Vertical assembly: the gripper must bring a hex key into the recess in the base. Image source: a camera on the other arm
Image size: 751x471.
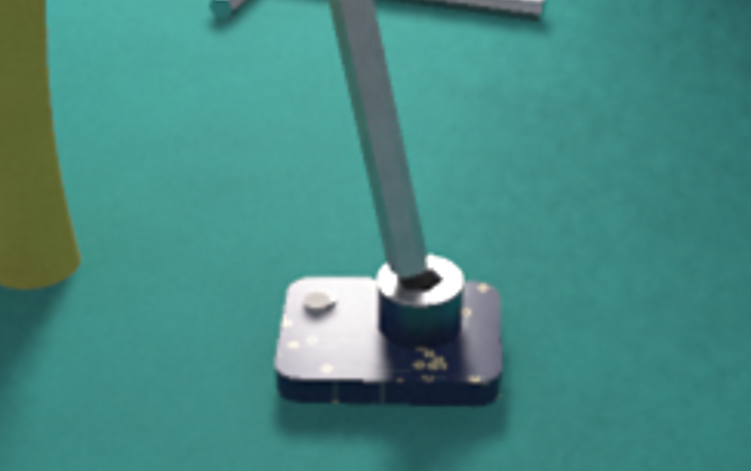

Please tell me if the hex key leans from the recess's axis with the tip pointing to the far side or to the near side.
near side
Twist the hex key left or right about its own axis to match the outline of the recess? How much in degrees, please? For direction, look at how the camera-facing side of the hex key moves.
Unclear from this view: probably between 18.0° left and 13.0° right. A closer look or another angle would help.
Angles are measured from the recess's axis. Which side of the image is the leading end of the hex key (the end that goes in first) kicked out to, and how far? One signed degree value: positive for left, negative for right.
-11.9°
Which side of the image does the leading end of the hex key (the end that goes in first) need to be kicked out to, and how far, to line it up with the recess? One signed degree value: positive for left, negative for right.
11.9°
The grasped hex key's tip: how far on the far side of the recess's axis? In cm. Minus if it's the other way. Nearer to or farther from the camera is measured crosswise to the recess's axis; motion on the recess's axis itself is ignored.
0.11
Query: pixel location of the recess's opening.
(420, 278)
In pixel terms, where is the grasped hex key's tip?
(409, 271)
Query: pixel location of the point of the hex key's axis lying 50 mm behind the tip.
(353, 11)
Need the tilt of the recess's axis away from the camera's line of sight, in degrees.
55.8°
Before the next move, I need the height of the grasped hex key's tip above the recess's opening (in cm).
0.10 cm
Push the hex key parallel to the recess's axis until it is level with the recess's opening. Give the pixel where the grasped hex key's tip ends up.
(409, 275)
